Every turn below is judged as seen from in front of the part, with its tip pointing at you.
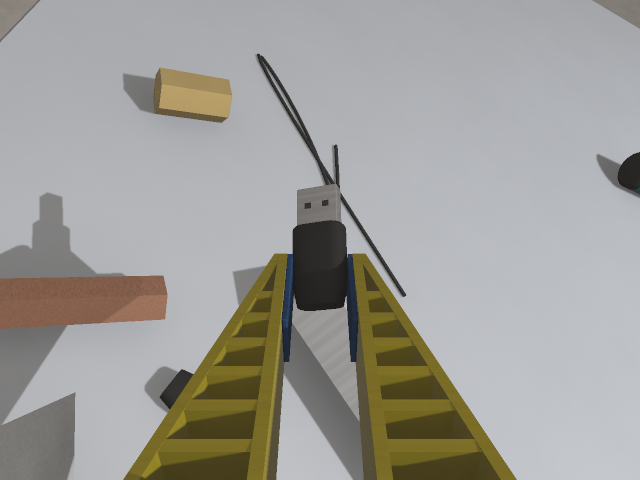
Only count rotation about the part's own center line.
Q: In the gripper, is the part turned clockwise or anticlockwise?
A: clockwise
